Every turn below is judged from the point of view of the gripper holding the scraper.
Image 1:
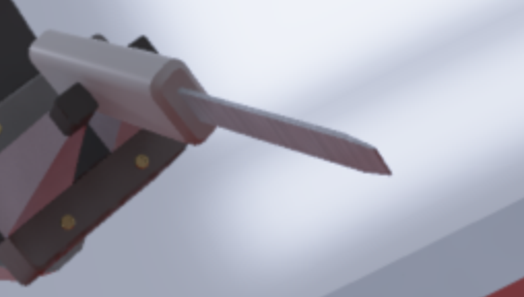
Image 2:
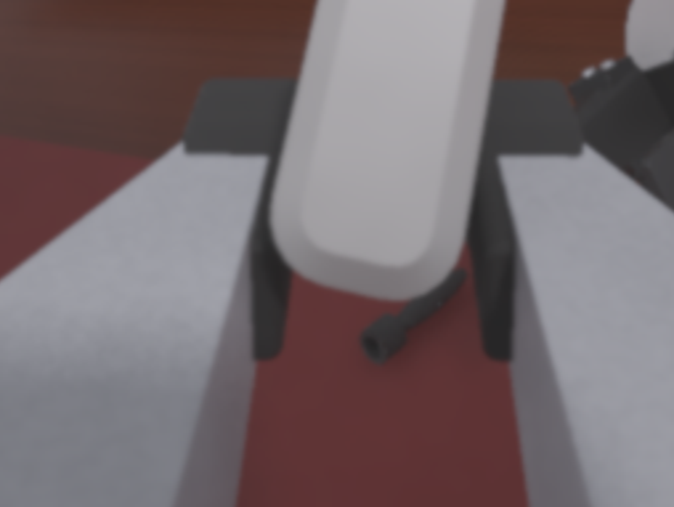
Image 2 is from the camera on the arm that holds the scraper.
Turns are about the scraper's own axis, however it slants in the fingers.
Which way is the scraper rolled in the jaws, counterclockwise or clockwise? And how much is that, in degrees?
12 deg clockwise
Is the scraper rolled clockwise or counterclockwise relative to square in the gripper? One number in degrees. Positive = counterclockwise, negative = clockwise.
-12
